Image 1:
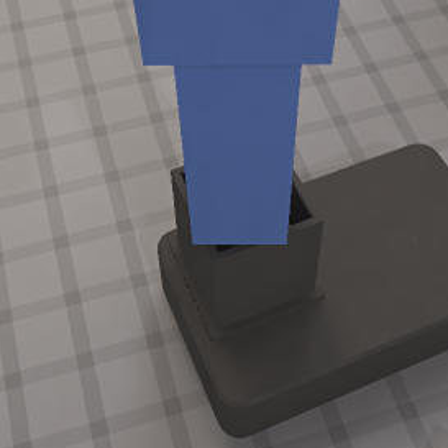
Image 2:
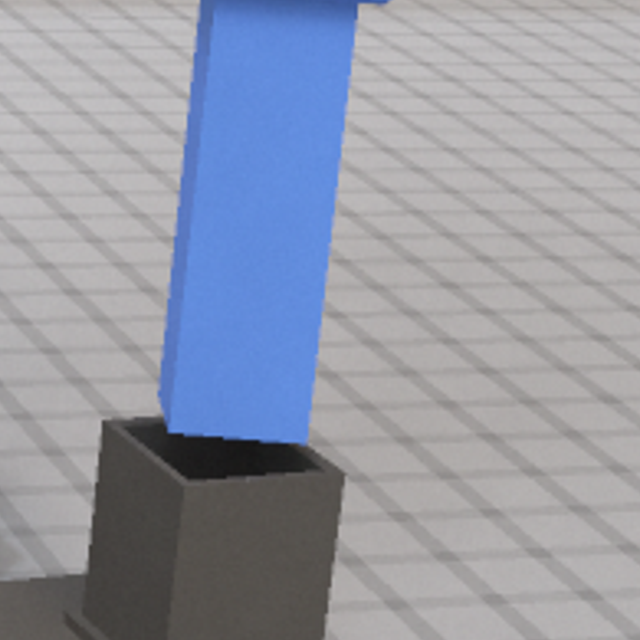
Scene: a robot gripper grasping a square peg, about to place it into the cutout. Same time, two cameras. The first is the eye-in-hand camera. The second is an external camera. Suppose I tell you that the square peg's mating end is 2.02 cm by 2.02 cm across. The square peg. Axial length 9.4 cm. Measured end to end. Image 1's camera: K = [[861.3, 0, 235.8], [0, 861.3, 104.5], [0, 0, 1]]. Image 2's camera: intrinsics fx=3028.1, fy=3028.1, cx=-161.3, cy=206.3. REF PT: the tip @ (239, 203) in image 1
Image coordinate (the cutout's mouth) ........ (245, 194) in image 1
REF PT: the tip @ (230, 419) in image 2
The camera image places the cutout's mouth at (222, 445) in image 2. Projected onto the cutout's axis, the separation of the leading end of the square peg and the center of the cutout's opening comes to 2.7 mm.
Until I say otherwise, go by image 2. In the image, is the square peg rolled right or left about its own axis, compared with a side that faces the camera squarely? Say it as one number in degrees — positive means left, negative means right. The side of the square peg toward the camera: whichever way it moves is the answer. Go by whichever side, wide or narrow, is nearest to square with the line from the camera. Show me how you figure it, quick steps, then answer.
Across its tip, its midline runs from (163, 413) to (298, 425)
Square to the camera, that would run from (163, 411) to (298, 427)
So it's rolled about 8° right
Answer: -8
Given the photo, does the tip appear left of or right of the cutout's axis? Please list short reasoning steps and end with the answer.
Tip at (230, 419), cutout at (222, 445)
Gap along the axis ≈ 2.7 mm
Pushed straight in, it lands at (228, 436)
Its miss has a component of 5.3 px right
Scale that way ≈ 6.8 px/mm
Offset = 5.3 / 6.8 = 0.8 mm
Answer: right
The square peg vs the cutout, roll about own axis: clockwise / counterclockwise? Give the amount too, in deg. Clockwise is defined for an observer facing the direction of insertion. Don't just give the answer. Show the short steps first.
Across its tip, its midline runs from (163, 413) to (298, 425)
Matched to the cutout, that would run from (170, 421) to (289, 417)
So it's rolled about 23° clockwise
Answer: clockwise, 23°
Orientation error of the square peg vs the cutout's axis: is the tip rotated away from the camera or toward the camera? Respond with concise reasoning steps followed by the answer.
Tip at (230, 419)
50 mm back along its center line: (267, 89)
If it were straight, that would be at (269, 95)
The difference has a component of 6.8 px away from the camera
At about 1.65 px/mm, that's 6.8 / 1.65 = 4.1 mm
Its tail end leans asin(4.1 / 50) = 5° that way, so its tip points toward the camera
Answer: toward
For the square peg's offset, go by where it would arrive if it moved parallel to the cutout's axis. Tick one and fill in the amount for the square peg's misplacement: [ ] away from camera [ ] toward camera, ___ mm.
Away from camera, 4.3 mm
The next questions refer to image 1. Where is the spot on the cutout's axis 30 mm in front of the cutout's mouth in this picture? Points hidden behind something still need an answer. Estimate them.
(246, 108)
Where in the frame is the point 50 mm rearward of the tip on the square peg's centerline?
(237, 60)
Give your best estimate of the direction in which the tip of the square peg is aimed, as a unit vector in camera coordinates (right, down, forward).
[0.01, 0.59, 0.81]
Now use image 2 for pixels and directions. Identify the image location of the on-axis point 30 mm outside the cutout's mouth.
(245, 253)
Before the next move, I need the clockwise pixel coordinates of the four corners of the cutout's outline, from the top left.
(120, 423), (252, 414), (327, 468), (190, 480)
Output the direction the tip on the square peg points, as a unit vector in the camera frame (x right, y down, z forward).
[-0.08, 0.97, 0.21]
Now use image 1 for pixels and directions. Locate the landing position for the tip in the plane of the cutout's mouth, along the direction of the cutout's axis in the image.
(239, 210)
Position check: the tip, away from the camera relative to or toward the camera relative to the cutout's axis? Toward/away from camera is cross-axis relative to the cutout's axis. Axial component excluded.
toward
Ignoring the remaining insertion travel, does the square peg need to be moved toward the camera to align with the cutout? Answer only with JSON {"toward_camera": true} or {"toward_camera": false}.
{"toward_camera": false}
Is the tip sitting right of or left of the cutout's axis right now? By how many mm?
left, 1.3 mm
